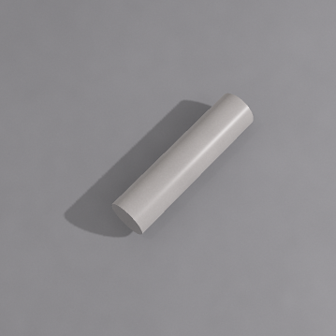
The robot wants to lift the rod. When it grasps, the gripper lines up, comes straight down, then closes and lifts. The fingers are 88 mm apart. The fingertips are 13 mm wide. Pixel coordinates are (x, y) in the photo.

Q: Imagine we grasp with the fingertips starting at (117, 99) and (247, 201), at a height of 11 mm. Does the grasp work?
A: Yes.
